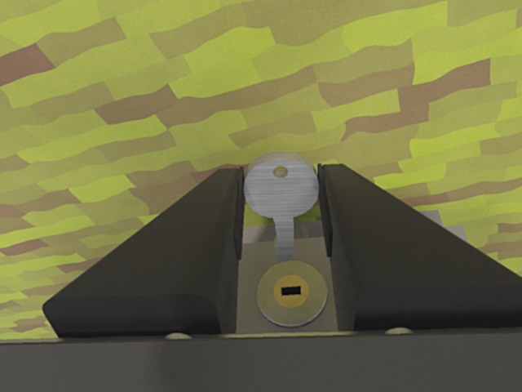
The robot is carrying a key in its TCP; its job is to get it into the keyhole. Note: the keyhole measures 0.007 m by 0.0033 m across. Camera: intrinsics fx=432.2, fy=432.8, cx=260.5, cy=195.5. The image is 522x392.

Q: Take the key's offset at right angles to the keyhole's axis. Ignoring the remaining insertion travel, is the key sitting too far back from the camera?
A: Yes.

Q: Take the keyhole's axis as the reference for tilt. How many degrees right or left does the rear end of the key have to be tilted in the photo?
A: 8° left.

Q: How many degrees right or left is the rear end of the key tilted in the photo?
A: 8° right.

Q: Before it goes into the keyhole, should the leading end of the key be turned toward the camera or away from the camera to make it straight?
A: away
